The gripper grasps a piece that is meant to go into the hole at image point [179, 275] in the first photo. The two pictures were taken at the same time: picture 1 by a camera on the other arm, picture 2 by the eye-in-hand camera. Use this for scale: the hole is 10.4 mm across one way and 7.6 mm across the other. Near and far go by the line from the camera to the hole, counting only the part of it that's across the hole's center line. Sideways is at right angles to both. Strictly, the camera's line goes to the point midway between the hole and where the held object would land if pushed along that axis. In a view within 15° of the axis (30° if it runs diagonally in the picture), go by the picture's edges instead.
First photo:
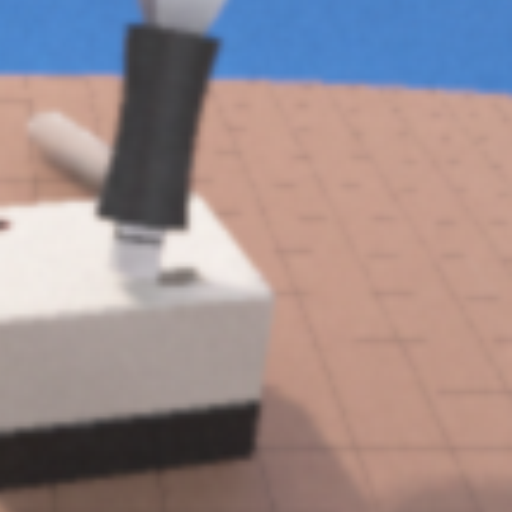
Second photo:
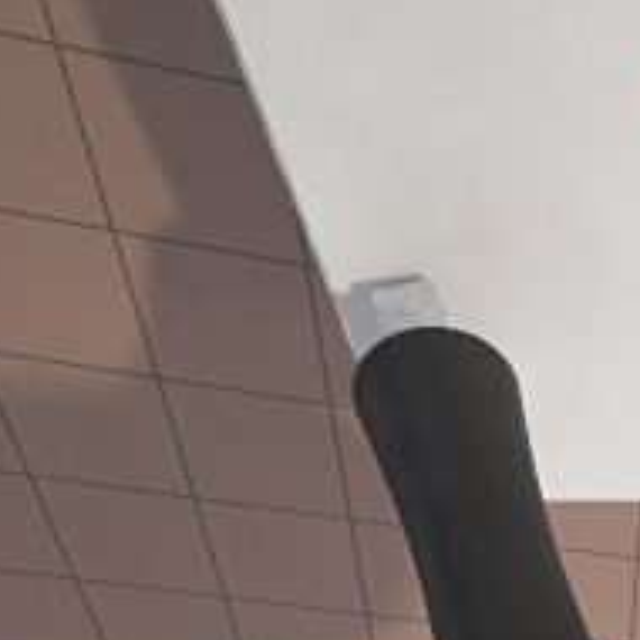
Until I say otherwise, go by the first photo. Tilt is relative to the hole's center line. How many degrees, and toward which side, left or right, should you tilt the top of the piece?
6 degrees, left

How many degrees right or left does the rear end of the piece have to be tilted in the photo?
6° left.

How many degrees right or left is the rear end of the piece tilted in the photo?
6° right.

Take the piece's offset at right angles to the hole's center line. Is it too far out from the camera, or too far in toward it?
Too far in toward the camera, 5 mm.

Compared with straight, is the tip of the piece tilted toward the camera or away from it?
The tip is tilted 20° toward the camera.

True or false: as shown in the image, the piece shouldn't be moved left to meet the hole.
True

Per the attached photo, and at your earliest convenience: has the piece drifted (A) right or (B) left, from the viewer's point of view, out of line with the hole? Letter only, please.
B
